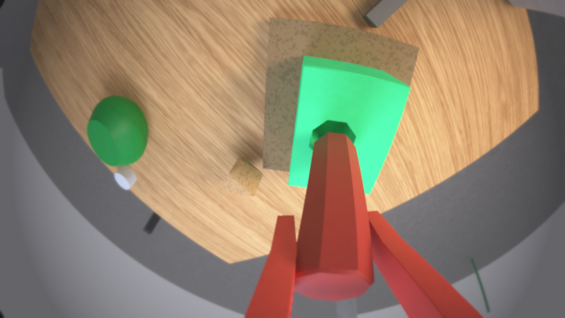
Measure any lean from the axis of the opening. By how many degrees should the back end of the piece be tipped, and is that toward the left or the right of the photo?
4°, toward the right.

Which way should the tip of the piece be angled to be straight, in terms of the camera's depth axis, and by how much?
Toward the camera, 4°

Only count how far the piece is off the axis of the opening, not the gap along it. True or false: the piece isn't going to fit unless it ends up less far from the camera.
True

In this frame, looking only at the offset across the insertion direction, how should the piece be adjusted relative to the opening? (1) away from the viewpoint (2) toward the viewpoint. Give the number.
2

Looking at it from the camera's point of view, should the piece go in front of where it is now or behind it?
front
